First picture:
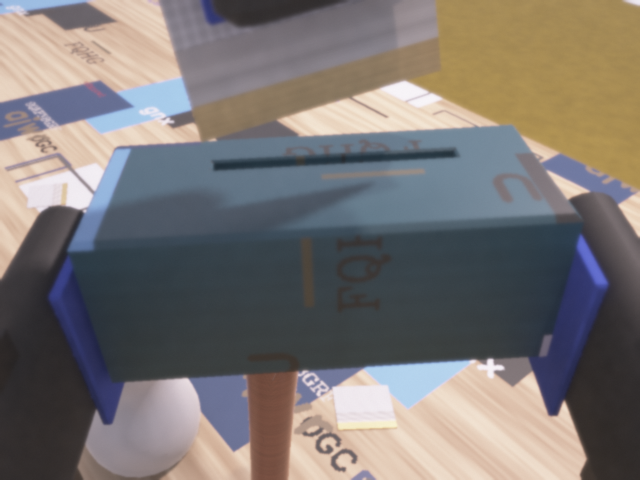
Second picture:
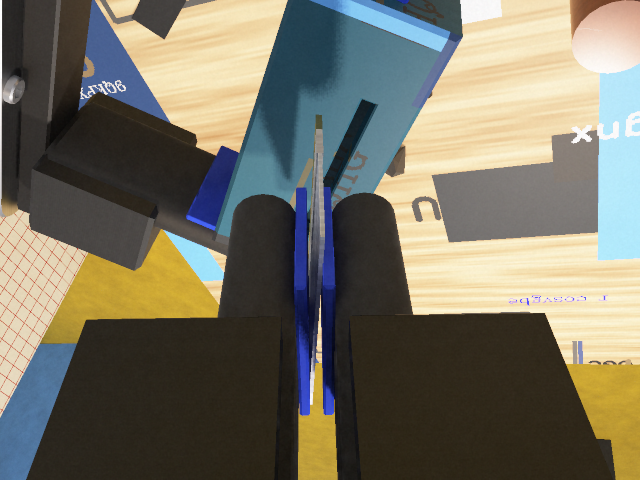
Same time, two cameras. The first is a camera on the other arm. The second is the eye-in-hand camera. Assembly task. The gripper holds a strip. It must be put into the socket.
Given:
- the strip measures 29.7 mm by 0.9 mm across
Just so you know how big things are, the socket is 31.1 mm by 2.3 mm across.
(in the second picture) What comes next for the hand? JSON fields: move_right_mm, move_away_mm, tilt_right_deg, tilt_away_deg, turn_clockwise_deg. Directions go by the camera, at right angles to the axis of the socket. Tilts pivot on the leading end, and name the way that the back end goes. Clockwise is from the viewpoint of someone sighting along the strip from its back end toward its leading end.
{"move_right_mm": 2.3, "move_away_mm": 1.7, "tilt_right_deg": -7, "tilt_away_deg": 8, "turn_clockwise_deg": 16}
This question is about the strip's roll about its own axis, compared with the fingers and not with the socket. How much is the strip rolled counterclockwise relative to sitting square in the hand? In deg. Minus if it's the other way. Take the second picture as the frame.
-3.4
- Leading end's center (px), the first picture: (325, 104)
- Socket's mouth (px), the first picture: (334, 158)
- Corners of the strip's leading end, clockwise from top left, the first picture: (204, 139), (434, 69), (438, 71), (205, 141)
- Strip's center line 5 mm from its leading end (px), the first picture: (316, 61)
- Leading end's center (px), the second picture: (313, 201)
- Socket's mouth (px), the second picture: (333, 176)
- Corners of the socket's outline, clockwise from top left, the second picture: (361, 100), (375, 105), (310, 236), (298, 233)
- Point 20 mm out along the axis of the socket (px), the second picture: (317, 265)
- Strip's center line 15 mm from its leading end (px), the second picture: (314, 266)
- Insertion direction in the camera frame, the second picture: [0.14, -0.72, 0.68]
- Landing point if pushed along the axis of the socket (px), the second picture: (320, 165)
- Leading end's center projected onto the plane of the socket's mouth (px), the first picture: (326, 169)
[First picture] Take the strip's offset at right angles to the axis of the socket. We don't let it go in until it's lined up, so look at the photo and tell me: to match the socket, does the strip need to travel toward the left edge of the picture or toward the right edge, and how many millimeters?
Toward the right edge, 1.0 mm
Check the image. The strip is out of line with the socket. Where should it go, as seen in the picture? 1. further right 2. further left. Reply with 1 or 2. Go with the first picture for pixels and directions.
1
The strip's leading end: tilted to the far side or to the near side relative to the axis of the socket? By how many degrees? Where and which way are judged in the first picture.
5.1° to the near side
